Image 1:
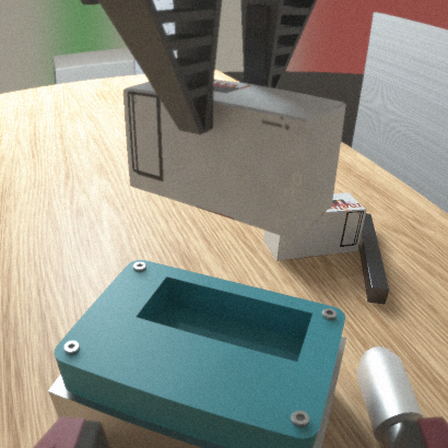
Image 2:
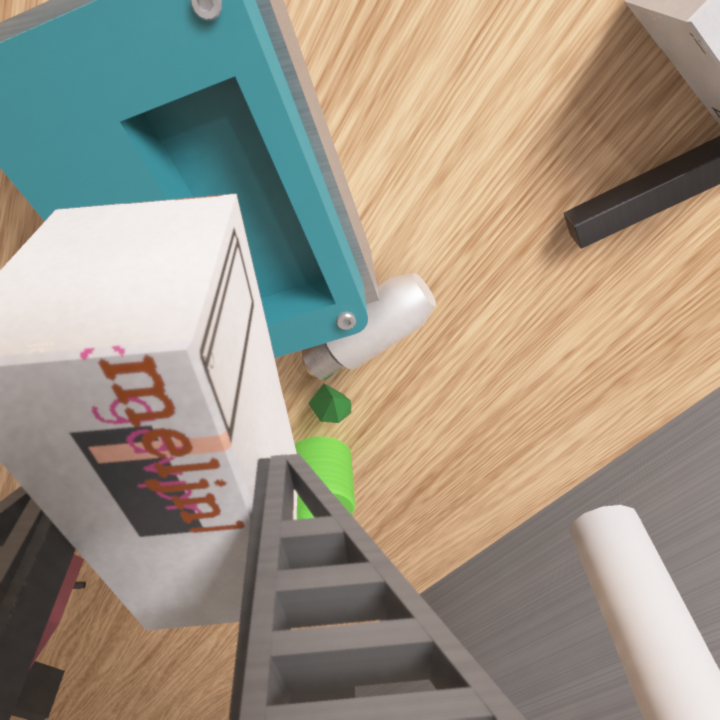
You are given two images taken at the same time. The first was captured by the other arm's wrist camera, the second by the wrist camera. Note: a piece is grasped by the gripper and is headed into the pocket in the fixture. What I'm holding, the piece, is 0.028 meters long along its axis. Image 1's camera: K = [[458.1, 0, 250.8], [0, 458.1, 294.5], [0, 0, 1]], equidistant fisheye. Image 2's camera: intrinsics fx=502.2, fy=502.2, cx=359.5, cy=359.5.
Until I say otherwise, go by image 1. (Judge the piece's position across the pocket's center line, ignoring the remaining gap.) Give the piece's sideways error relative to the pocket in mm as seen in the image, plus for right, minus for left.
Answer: -1.2 mm

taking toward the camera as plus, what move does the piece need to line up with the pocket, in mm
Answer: -1.2 mm

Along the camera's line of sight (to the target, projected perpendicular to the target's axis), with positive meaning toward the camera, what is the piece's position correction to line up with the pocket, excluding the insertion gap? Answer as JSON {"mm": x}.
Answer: {"mm": -1.2}

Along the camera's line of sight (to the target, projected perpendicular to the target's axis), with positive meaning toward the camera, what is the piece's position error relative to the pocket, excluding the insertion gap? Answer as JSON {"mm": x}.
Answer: {"mm": 1.2}

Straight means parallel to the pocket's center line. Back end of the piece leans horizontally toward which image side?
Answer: Left

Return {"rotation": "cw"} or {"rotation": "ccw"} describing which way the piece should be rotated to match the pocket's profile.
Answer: {"rotation": "ccw"}

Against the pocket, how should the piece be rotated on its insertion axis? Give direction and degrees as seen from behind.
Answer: Anticlockwise 14°

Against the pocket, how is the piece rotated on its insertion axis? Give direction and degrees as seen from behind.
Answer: Clockwise 14°
